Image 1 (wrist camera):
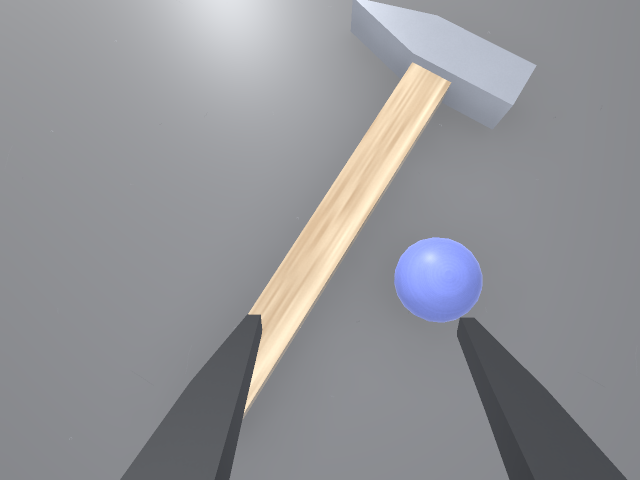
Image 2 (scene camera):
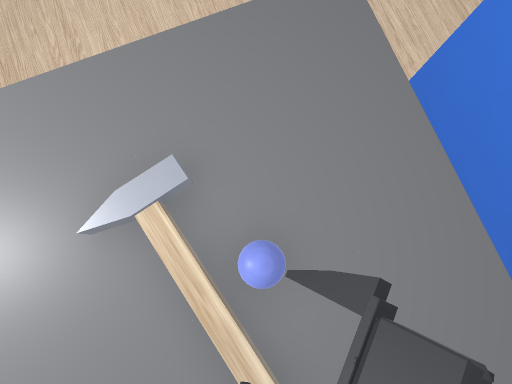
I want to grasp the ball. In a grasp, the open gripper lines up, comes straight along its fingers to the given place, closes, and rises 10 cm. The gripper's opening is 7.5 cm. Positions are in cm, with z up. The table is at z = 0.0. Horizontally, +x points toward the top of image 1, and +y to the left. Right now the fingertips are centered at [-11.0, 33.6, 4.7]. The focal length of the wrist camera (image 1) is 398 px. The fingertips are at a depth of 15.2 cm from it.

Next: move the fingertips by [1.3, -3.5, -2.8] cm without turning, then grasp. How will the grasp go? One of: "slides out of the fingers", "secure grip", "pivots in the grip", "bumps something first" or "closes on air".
secure grip

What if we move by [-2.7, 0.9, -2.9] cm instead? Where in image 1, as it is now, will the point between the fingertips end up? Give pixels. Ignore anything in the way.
[335, 385]

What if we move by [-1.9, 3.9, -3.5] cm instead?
[269, 364]

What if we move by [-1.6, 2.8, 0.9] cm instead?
[281, 369]
